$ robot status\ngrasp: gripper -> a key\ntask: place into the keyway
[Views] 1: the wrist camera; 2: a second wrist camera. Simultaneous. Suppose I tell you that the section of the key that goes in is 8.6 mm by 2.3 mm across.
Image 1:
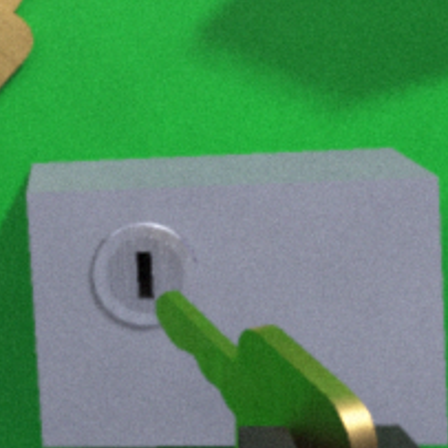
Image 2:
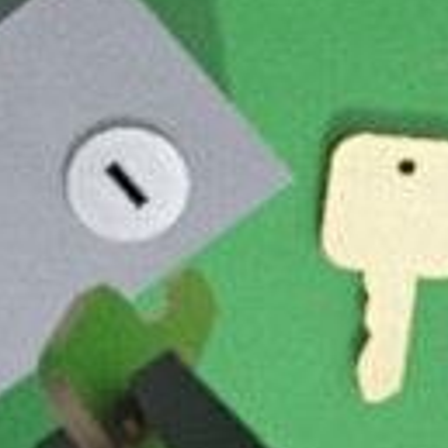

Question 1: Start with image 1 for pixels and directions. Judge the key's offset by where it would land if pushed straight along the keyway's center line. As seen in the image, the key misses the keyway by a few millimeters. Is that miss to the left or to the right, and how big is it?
To the right, 2 mm
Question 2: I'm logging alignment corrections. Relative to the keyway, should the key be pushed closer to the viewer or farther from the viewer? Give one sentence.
It should be pushed farther from the viewer.
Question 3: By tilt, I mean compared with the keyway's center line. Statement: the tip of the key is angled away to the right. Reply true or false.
false
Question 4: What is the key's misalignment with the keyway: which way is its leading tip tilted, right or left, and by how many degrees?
Left, 20 degrees
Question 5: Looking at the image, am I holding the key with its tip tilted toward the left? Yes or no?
Yes
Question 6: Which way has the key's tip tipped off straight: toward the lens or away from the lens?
Toward the lens, by 16°.
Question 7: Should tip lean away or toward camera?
away
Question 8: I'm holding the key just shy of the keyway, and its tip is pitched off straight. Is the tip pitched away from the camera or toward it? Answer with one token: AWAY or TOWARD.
TOWARD
